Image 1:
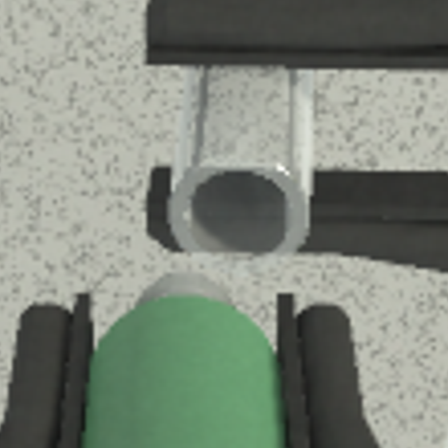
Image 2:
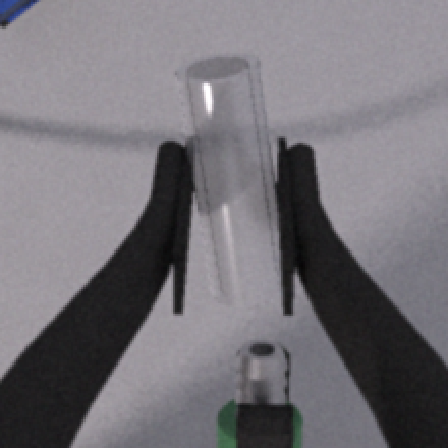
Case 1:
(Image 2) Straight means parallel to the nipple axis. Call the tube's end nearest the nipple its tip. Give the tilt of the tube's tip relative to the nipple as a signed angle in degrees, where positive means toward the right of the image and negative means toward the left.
+8°
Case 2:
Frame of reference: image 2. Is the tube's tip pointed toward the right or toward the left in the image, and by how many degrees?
Toward the right, 8°
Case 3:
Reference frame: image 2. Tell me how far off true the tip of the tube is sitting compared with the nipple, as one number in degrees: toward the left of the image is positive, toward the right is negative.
-8°
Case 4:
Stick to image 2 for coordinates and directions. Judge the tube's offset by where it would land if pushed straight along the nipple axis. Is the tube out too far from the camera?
No
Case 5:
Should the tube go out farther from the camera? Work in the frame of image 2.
Yes
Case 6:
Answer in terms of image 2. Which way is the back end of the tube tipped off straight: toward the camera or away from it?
The back end is tipped toward the camera.
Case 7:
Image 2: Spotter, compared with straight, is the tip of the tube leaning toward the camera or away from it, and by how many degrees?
Away from the camera, 3°
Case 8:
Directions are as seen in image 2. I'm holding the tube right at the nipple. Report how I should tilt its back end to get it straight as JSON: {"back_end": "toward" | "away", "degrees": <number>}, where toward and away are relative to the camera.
{"back_end": "away", "degrees": 3}
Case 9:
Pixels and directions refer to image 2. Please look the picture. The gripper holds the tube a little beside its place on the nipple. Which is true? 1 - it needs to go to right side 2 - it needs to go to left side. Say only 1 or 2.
1
